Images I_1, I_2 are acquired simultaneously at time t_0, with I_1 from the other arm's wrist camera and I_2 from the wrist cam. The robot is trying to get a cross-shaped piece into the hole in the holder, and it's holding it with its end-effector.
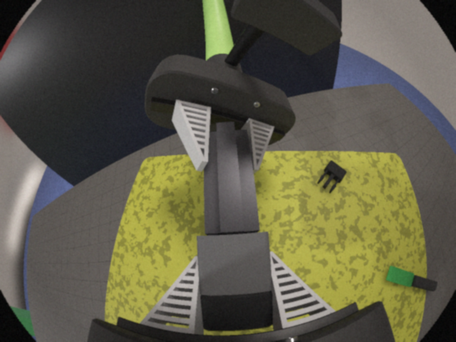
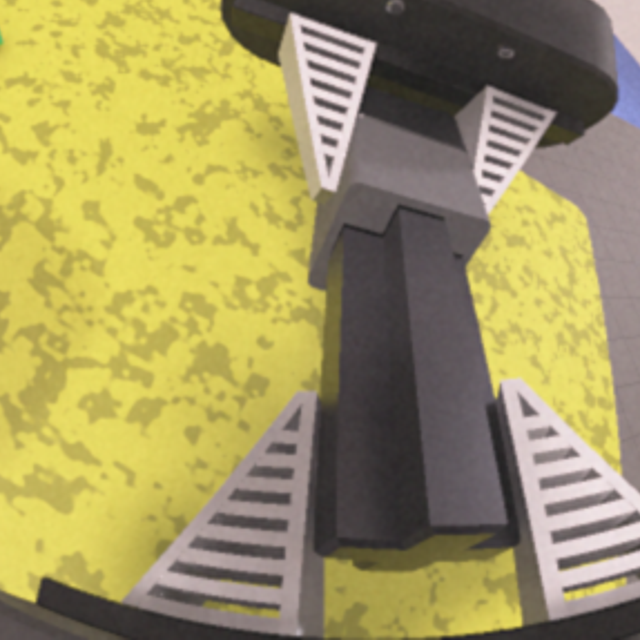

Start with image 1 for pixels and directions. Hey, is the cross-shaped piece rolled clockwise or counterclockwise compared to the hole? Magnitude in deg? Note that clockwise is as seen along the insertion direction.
0.0°
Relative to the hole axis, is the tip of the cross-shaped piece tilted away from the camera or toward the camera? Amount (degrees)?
toward, 0.2°
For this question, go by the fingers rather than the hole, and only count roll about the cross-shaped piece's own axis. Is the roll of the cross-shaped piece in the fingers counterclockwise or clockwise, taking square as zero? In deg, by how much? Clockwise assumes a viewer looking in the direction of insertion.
clockwise, 25.4°
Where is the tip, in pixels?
(232, 234)
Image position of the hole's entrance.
(232, 235)
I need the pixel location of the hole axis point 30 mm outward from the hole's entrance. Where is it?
(229, 186)
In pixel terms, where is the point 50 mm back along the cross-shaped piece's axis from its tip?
(227, 158)
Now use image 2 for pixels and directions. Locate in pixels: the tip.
(396, 257)
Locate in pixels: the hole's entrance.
(396, 257)
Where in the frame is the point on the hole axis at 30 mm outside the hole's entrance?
(404, 359)
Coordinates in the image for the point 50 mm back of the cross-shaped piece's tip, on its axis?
(412, 450)
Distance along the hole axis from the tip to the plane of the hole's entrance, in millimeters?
0.2 mm
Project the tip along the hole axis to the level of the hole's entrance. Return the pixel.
(396, 257)
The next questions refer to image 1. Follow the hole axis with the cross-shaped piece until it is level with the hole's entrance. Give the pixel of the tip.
(232, 235)
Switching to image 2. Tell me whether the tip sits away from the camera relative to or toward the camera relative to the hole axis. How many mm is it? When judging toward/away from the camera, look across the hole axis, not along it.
0.0 mm
